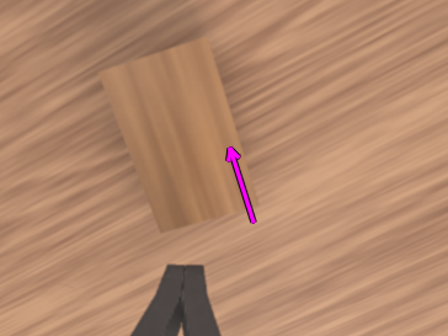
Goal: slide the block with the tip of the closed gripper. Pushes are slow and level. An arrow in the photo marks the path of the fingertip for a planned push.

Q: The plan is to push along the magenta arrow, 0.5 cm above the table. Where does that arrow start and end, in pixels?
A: From (253, 221) to (230, 149)

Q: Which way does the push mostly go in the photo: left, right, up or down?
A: up

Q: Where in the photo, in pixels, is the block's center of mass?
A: (185, 131)

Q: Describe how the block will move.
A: It slides, and turns counterclockwise by about 10° (seen from above).
